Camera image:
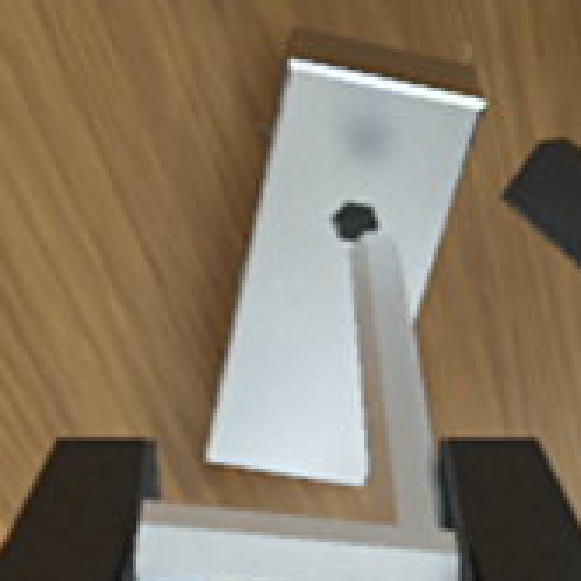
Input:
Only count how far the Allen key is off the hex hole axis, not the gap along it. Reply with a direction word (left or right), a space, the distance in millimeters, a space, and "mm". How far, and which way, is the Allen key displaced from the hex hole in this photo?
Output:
right 2.6 mm
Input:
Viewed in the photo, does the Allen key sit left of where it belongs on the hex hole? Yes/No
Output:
No
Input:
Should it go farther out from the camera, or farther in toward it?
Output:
Farther out from the camera, 4.6 mm.
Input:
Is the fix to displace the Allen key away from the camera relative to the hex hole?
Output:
Yes
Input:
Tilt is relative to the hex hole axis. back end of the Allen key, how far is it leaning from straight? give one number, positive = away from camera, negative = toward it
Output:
-7°
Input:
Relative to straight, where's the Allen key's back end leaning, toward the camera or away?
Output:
It's leaning toward the camera.
